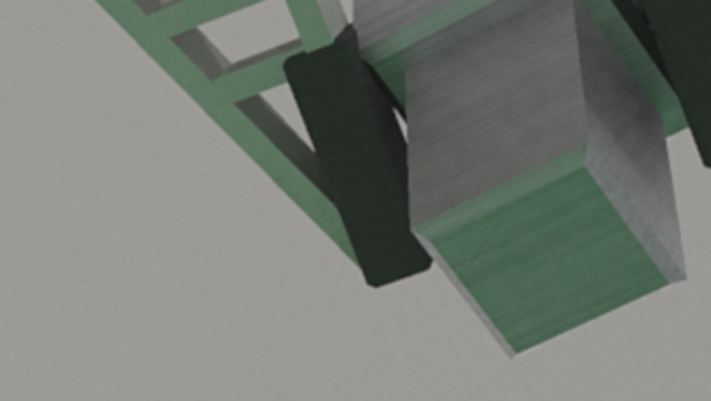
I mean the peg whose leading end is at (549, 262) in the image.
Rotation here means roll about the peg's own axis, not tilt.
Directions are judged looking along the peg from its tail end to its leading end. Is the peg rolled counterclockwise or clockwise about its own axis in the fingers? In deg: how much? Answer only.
clockwise, 10°
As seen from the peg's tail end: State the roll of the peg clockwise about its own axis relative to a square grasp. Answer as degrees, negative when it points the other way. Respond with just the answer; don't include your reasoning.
10
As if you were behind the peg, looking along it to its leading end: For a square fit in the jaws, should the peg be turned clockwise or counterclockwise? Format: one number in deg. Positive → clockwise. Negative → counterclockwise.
-10
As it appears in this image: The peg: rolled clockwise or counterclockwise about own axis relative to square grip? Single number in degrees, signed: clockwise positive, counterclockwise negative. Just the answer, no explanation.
-10
